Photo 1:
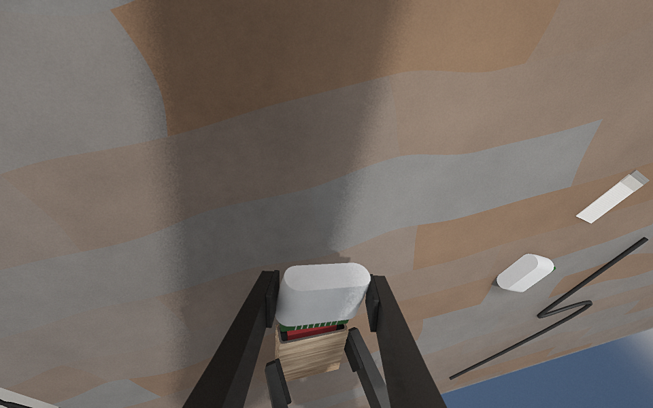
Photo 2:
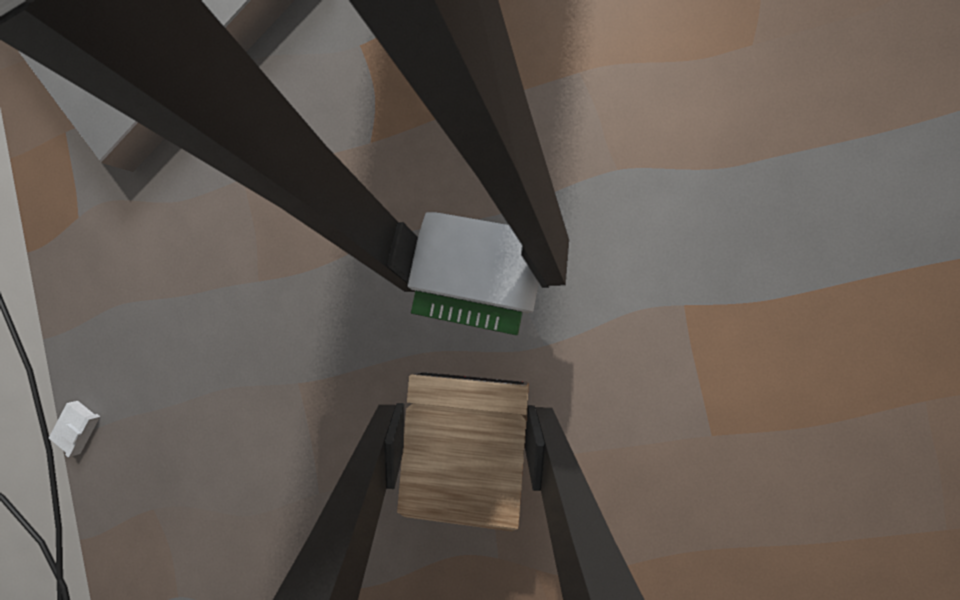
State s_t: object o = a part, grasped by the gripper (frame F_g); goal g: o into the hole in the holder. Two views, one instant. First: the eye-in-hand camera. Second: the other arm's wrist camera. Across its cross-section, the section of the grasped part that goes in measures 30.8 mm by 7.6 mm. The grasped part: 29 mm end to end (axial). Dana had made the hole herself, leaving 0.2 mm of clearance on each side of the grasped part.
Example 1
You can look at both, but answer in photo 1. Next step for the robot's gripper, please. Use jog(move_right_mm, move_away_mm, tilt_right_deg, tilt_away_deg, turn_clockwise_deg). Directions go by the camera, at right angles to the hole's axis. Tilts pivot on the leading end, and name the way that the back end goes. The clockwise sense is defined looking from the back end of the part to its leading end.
jog(-0.1, 6.1, -7, -2, 0)
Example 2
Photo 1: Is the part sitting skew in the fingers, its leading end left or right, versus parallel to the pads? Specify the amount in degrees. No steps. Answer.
left, 11 degrees
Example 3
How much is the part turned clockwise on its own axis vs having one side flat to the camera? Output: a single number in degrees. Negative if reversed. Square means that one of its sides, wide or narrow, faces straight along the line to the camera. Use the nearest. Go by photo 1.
-31
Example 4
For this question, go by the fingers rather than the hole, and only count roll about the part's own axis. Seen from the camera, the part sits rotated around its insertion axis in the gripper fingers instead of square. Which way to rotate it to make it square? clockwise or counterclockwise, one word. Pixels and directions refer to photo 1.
clockwise
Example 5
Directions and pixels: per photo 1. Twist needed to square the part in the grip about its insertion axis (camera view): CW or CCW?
CW
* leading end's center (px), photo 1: (313, 320)
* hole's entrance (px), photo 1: (312, 327)
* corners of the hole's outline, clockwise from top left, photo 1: (279, 326), (340, 314), (345, 328), (281, 341)
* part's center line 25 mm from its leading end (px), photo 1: (326, 282)
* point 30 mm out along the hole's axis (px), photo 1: (318, 288)
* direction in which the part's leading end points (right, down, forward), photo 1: [-0.23, 0.80, 0.55]
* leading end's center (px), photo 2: (464, 324)
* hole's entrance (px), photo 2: (470, 378)
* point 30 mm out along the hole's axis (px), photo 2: (478, 277)
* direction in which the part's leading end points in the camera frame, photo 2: [-0.20, 0.98, -0.04]
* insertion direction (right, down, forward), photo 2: [-0.08, 0.99, -0.07]
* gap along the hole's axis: 15.6 mm
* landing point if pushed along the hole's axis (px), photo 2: (460, 379)
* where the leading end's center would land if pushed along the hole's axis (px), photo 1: (310, 339)
